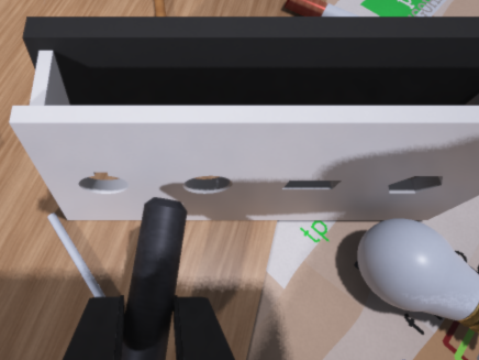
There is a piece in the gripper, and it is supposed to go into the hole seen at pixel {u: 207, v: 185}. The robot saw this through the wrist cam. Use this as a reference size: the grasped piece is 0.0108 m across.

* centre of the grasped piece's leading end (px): (167, 199)
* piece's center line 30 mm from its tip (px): (145, 332)
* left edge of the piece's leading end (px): (153, 197)
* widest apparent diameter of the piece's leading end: 28 px
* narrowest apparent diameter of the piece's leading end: 2 px
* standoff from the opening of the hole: 0.44 cm
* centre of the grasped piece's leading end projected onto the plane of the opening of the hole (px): (166, 182)
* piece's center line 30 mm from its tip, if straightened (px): (170, 338)
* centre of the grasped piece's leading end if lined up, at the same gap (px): (208, 201)
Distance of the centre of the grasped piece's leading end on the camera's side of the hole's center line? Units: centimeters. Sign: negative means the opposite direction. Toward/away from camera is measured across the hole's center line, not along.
0.28
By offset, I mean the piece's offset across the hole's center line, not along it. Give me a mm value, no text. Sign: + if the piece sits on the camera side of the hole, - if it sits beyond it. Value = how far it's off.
2.8
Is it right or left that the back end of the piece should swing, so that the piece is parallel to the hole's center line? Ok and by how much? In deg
right, 12 degrees
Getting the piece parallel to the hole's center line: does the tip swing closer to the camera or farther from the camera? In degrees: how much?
farther, 15 degrees
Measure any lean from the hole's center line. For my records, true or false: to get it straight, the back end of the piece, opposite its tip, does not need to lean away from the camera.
True
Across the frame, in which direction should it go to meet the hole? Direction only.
right
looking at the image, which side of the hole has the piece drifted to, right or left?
left
